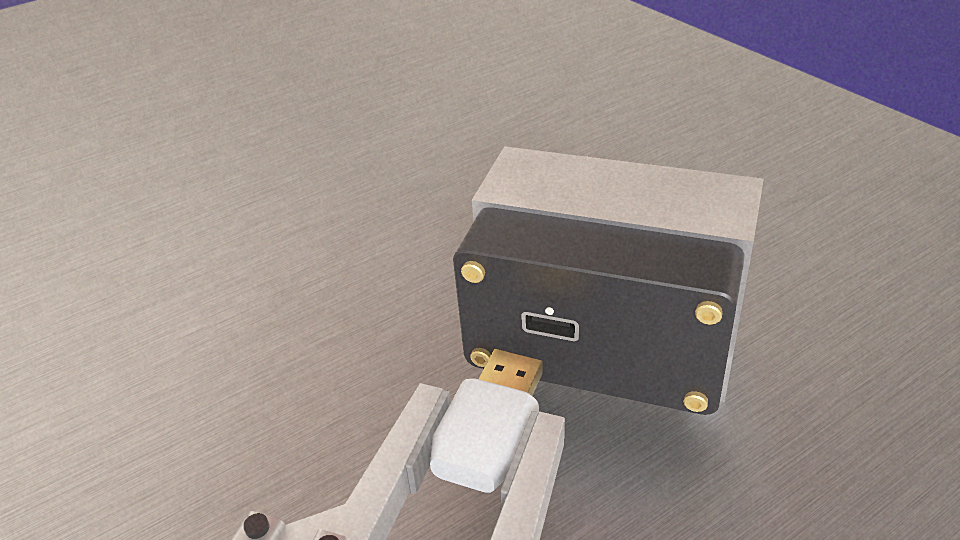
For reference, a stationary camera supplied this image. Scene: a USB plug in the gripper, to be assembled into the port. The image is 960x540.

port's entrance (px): (550, 326)
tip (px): (518, 360)
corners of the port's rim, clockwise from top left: (525, 314), (574, 323), (574, 338), (526, 329)
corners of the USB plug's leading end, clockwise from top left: (494, 347), (543, 360), (542, 373), (495, 361)
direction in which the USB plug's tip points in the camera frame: [0.37, -0.61, 0.70]
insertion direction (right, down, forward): [0.33, -0.62, 0.71]
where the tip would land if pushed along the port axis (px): (534, 322)
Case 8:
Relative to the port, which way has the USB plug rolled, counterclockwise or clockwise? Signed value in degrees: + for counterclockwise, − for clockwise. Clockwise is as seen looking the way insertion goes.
-1
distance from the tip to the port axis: 4 mm
